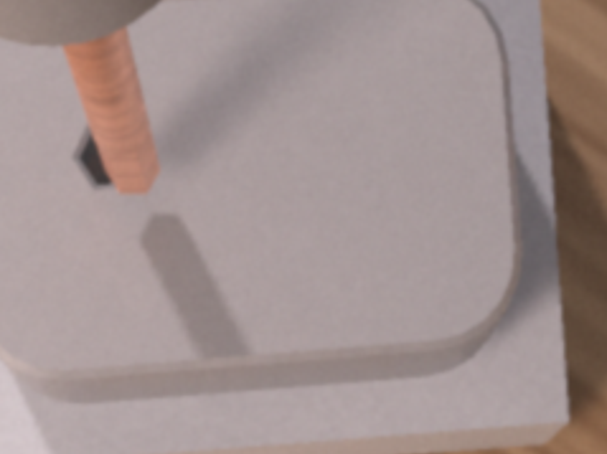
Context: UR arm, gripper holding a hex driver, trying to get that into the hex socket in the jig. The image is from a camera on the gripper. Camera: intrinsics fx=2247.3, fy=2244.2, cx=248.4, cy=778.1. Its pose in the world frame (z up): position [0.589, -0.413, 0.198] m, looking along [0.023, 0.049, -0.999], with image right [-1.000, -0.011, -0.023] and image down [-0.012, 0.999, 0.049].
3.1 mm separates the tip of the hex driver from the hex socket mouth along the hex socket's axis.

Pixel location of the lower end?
(133, 171)
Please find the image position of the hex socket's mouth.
(111, 154)
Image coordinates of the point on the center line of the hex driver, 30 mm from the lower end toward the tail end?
(87, 13)
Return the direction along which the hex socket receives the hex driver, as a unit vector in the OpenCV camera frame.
[0.02, -0.05, 1.00]
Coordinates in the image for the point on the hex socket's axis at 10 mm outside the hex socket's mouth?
(97, 116)
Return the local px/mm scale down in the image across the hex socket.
15.4
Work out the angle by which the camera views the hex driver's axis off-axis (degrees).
16°
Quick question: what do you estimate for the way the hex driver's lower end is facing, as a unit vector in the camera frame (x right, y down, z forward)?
[0.03, 0.00, 1.00]
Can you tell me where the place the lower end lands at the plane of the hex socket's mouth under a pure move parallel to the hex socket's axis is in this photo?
(137, 181)
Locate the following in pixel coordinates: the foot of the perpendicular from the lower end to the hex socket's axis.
(107, 143)
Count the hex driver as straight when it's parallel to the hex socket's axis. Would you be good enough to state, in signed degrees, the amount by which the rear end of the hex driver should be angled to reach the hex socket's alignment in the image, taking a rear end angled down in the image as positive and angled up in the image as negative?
+3°
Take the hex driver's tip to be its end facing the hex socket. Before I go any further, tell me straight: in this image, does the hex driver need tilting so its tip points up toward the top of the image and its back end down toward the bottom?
Yes
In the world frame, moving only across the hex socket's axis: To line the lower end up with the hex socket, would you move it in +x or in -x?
+x
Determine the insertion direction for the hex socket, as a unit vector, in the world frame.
[0.00, 0.00, -1.00]
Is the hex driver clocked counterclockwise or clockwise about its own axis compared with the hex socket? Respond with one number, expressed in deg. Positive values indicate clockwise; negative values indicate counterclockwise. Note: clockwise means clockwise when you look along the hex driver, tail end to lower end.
4
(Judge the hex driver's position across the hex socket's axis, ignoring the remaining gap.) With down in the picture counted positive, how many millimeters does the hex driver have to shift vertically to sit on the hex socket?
-1.8 mm
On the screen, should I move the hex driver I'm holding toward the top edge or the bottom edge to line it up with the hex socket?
top
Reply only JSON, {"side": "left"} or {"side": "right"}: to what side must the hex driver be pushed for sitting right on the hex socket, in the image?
{"side": "left"}
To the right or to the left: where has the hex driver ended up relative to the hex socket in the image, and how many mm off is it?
To the right, 1.7 mm
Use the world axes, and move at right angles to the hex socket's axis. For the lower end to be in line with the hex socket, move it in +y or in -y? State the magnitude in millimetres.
-y, 1.8 mm
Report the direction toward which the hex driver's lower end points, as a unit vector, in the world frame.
[0.00, 0.05, -1.00]
